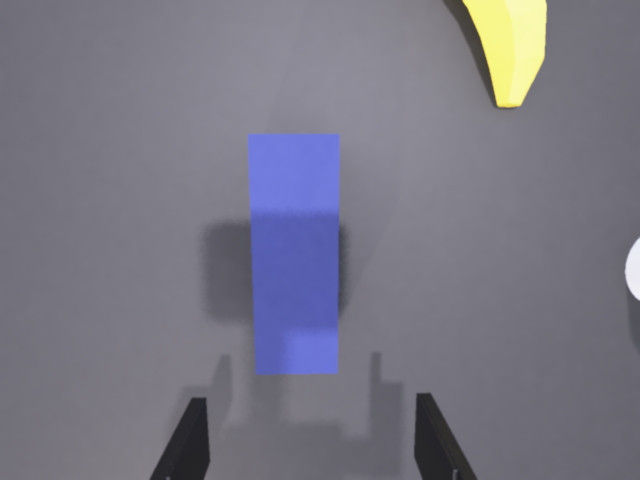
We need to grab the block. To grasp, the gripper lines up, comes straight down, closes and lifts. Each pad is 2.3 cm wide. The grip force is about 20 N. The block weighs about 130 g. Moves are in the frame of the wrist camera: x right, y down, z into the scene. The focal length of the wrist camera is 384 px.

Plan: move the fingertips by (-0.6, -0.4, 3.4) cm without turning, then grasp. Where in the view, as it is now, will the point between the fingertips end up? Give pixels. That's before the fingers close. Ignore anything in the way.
(300, 378)

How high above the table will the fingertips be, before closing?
4.8 cm

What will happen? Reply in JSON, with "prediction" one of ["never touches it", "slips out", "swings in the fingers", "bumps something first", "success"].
{"prediction": "never touches it"}

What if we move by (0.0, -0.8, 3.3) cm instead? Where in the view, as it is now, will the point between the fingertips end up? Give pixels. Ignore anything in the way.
(313, 370)

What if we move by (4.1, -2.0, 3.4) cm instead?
(411, 339)

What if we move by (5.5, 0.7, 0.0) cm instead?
(478, 449)
